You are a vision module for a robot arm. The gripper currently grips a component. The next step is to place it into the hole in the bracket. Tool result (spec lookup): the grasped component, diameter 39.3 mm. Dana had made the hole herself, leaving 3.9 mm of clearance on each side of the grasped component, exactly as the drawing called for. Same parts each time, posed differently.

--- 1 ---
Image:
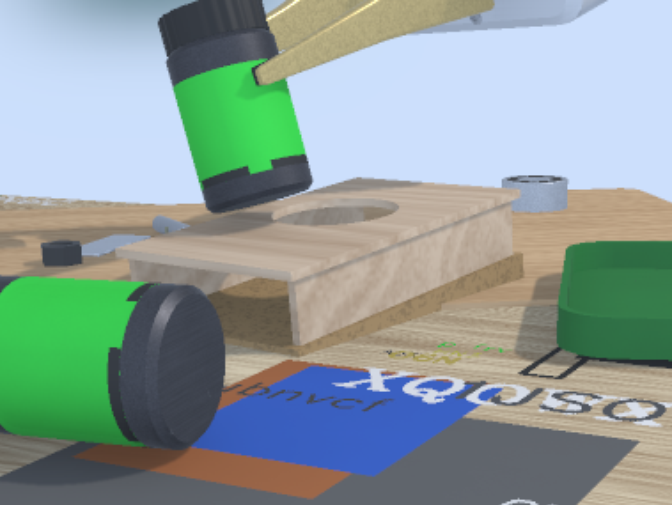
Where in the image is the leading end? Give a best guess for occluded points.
(261, 201)

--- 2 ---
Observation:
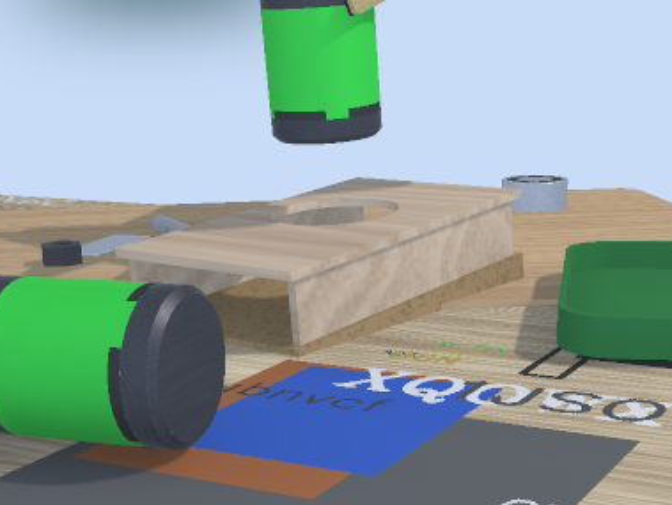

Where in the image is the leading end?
(327, 136)

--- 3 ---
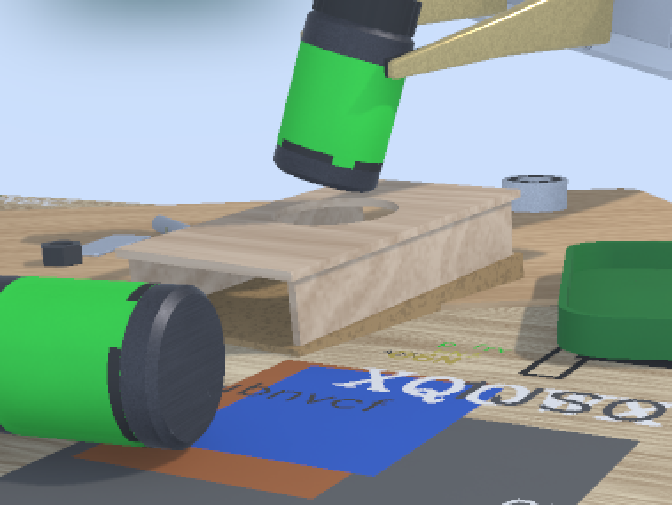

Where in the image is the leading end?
(323, 177)

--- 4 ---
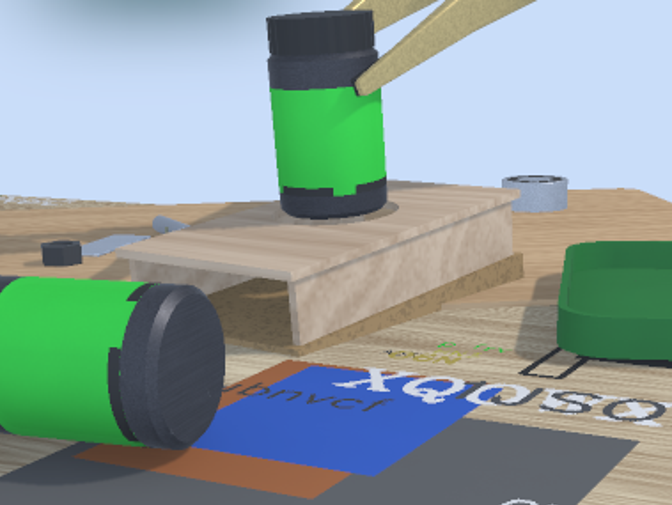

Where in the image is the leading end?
(334, 208)
